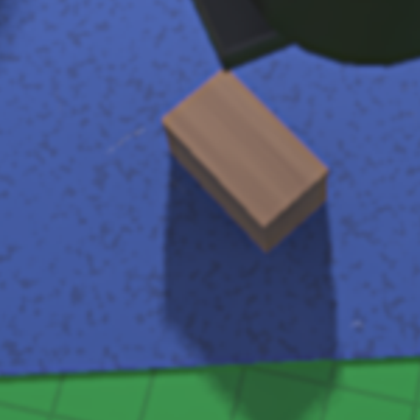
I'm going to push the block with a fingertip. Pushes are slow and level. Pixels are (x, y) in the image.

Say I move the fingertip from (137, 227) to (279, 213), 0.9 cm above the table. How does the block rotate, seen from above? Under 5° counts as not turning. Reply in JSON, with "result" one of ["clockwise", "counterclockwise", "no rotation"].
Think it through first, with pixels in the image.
In the image, it goes mostly right.
The center of mass is at (246, 159). Projected to the push's height, it's at (246, 165).
The push's line passes below the center of mass.
Pushing right, below the center of mass, turns it counterclockwise.
Answer: {"result": "counterclockwise"}
